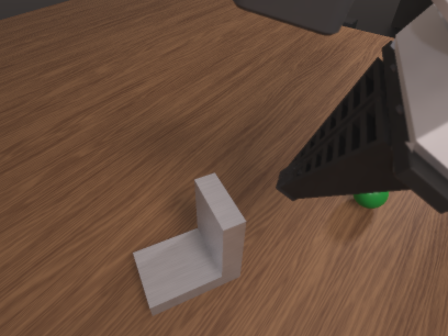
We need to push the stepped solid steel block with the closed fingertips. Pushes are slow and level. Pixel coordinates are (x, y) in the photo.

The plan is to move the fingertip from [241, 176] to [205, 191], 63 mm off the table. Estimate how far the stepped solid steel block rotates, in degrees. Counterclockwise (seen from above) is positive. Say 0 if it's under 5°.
20
